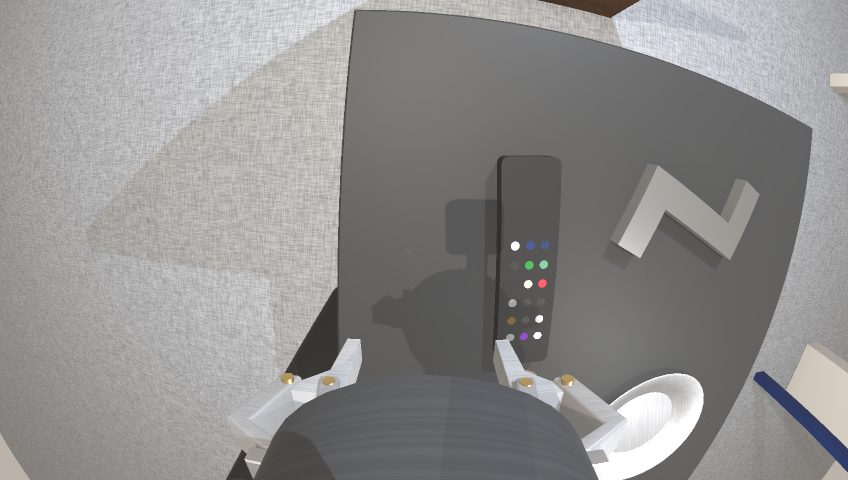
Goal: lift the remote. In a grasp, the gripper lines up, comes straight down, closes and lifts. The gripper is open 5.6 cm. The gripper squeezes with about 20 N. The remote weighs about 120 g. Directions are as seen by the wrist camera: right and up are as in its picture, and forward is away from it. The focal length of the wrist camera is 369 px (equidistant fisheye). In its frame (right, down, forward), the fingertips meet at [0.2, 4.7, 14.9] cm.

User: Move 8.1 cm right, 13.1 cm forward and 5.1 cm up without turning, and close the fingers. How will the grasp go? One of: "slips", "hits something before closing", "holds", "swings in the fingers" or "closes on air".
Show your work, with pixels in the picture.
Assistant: Open fingertips: [494, 234] and [562, 234]
Their height above the table: 1.2 cm
Way in: clear.
The fingers overlap it by 0.7 cm from their tips.
Width at the pads: 4.6 cm
Once gripped, the pads press on it head-on.
Weight: about 120 g
Center of mass: [526, 266], 2.7 cm horizontally from the middle of where it's gripped
The pads can hold that.
Answer: holds
